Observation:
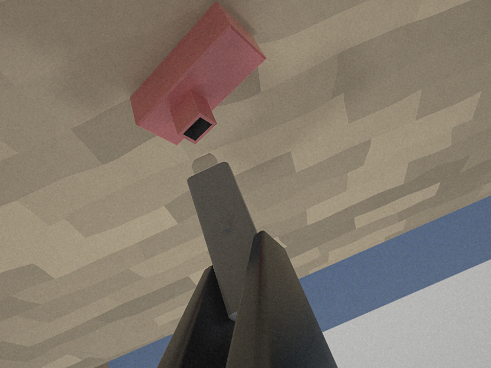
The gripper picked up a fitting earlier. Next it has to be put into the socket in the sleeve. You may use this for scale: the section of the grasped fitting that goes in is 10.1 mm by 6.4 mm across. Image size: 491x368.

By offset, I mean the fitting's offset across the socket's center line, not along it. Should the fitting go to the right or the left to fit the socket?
It should go to the right.

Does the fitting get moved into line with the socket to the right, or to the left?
right

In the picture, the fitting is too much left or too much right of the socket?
Too much left

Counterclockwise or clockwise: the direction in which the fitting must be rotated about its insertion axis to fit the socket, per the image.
counterclockwise

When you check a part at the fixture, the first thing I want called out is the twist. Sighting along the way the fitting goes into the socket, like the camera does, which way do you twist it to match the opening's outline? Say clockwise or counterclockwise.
counterclockwise

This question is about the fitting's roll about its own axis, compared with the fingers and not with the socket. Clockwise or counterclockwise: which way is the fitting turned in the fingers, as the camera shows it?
clockwise

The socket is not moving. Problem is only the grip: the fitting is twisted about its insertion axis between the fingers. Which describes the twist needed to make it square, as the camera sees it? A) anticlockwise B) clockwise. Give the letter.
A

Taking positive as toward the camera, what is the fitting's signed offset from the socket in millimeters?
+3.3 mm

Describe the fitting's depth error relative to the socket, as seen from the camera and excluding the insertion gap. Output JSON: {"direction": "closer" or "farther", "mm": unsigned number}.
{"direction": "closer", "mm": 3.3}

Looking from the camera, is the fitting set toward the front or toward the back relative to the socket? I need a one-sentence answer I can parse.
It is set toward the front.
